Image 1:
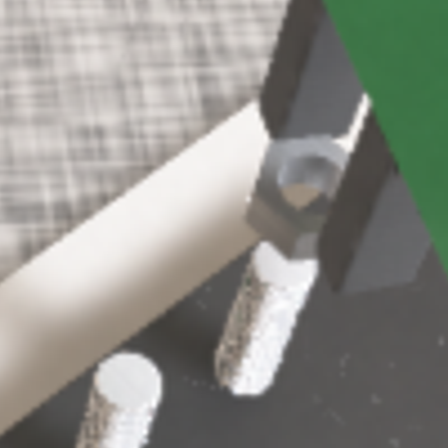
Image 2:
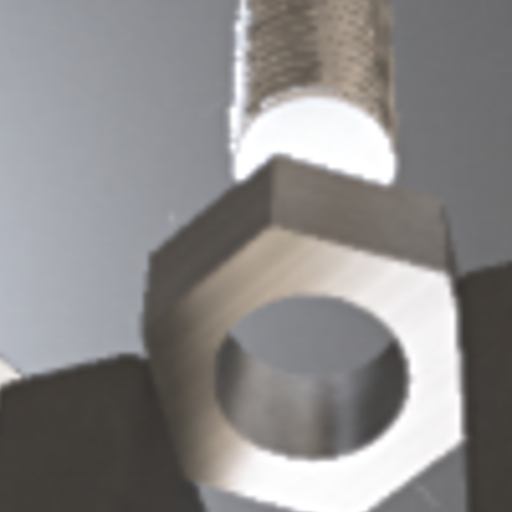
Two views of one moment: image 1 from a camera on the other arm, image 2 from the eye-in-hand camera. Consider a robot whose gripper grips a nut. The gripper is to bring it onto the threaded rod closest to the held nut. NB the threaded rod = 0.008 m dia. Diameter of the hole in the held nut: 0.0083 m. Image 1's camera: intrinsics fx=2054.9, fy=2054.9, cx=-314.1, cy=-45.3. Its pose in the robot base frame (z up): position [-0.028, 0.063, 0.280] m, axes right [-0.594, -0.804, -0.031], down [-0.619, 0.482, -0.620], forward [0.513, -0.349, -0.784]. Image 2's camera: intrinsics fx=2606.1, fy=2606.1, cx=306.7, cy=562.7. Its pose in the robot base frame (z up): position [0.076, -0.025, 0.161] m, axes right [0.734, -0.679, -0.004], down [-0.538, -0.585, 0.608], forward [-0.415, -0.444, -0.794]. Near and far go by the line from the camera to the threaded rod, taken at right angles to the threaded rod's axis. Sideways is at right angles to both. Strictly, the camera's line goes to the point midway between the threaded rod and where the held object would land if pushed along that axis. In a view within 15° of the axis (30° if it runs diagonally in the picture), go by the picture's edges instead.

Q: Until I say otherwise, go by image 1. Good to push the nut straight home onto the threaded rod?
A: Yes. It's lined up and straight, so slide it straight on.
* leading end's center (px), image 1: (303, 213)
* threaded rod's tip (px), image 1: (285, 262)
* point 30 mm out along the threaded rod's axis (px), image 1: (337, 129)
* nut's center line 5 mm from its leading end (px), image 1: (311, 192)
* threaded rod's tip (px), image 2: (314, 167)
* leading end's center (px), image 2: (313, 296)
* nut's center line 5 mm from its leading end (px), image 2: (312, 357)
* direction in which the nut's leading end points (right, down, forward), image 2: [0.01, -0.59, 0.80]
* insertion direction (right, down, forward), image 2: [0.00, -0.61, 0.79]
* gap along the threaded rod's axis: 11.6 mm
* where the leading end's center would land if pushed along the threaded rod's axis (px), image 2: (314, 166)
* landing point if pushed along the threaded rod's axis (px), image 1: (284, 262)
